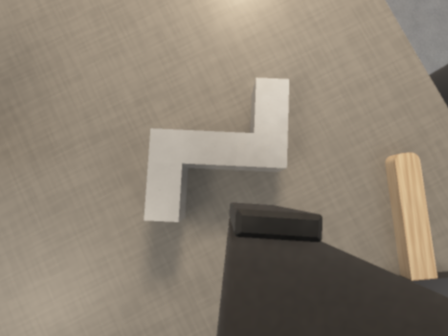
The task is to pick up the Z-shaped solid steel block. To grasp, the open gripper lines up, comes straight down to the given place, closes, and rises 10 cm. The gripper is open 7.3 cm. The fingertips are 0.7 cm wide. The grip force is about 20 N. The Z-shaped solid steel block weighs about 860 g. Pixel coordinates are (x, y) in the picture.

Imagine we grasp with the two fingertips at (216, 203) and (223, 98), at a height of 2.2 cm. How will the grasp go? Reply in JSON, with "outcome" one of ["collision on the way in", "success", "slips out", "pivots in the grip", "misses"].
{"outcome": "success"}
